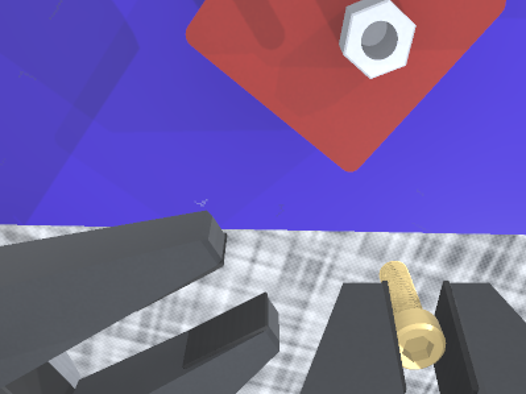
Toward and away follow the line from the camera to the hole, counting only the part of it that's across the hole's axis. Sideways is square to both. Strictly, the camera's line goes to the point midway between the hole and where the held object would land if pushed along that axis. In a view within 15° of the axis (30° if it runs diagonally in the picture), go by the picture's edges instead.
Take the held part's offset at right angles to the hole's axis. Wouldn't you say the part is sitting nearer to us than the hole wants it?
No

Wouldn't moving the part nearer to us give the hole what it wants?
Yes

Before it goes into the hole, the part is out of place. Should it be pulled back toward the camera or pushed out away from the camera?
Pulled back

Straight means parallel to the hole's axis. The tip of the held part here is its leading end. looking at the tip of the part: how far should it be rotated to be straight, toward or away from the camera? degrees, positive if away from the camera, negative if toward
-1.9°

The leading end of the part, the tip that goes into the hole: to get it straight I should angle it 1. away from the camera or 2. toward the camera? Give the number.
2

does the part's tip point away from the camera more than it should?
yes
